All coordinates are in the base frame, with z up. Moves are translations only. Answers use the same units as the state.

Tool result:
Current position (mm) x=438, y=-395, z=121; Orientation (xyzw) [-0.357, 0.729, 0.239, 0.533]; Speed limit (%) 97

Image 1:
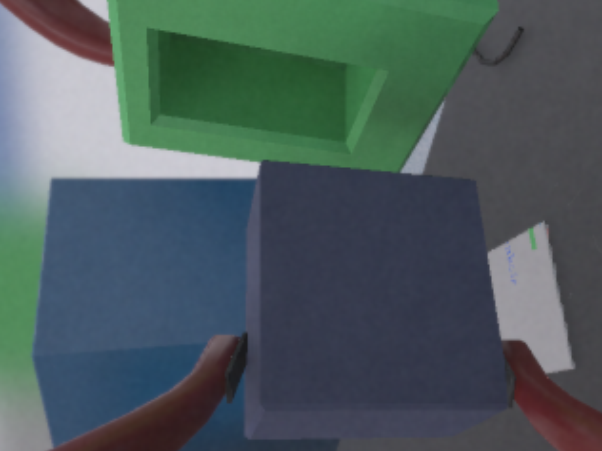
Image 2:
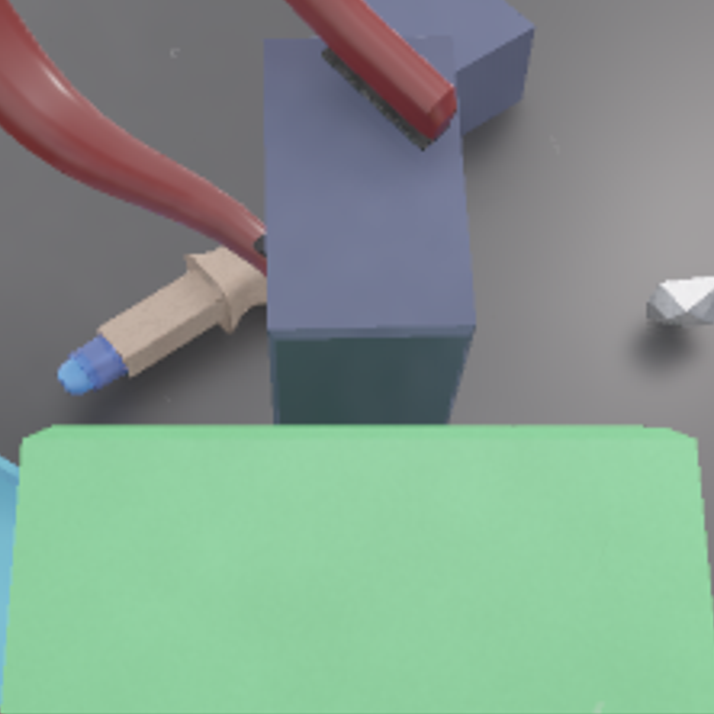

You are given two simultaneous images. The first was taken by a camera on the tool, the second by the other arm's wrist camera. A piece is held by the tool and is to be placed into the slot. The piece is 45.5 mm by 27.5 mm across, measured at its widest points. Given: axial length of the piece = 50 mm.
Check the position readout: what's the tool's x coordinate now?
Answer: 438 mm
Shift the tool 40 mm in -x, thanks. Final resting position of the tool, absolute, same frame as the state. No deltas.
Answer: x=398, y=-395, z=121
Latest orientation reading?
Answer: [-0.357, 0.729, 0.239, 0.533]
